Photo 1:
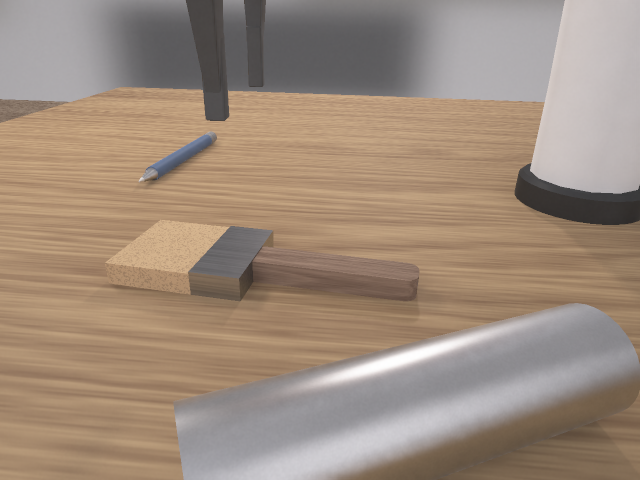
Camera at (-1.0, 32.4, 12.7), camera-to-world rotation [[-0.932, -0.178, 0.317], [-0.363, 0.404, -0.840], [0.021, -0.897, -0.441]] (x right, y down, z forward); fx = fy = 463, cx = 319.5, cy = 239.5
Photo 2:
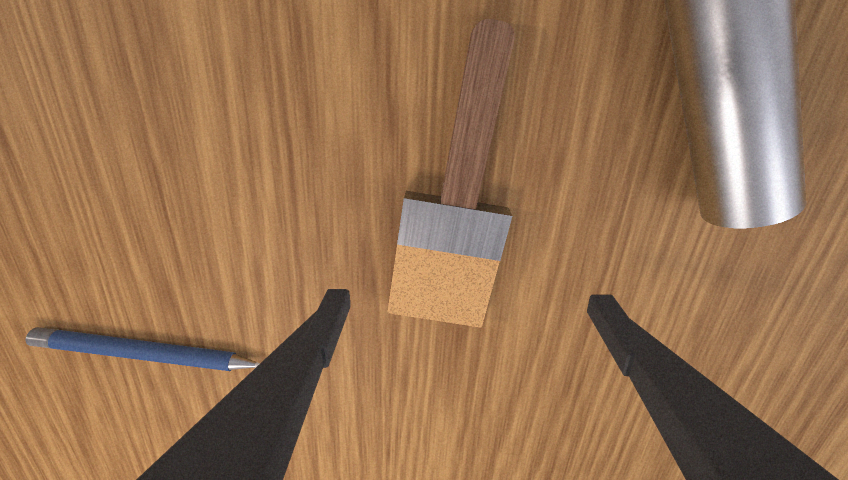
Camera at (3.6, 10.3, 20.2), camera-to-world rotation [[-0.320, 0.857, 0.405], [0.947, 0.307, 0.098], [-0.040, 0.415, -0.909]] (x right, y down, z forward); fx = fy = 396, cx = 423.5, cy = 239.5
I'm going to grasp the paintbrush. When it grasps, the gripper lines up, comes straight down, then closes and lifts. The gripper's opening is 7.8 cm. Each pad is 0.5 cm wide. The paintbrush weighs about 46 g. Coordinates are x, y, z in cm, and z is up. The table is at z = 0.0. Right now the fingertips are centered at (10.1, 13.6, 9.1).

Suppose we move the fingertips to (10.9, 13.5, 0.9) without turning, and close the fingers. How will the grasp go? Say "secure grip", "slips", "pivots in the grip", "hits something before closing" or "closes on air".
secure grip

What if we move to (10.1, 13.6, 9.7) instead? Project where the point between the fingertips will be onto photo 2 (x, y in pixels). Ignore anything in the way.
(468, 311)

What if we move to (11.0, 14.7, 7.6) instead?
(485, 306)
